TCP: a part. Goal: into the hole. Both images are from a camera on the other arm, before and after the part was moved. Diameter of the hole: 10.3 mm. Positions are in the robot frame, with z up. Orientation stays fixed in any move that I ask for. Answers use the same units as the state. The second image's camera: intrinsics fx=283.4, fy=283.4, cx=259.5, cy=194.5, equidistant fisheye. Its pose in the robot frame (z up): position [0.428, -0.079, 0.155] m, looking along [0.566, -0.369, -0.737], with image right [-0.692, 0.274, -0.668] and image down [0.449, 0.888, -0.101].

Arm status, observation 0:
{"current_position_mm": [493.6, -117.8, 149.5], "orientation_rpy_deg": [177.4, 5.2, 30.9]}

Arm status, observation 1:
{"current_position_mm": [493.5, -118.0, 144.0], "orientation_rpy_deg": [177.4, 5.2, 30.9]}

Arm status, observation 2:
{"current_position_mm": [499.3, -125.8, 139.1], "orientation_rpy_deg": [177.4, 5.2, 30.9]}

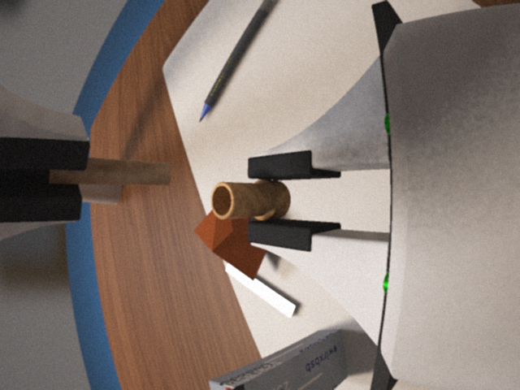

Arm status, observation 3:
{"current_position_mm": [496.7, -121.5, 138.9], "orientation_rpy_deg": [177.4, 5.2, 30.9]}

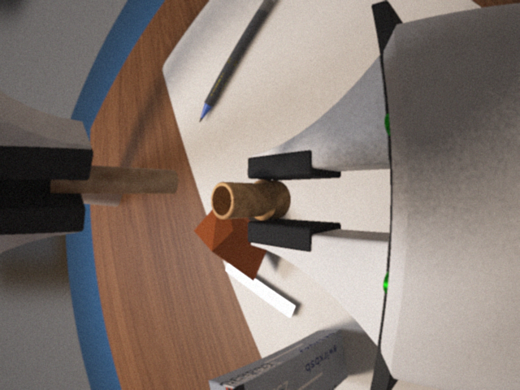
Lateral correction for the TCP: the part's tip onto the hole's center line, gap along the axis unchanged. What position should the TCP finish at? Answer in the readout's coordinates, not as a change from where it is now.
[496.4, -114.8, 138.3]

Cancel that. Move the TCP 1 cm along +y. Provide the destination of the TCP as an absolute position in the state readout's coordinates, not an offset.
[496.7, -111.5, 138.9]

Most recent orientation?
[177.4, 5.2, 30.9]
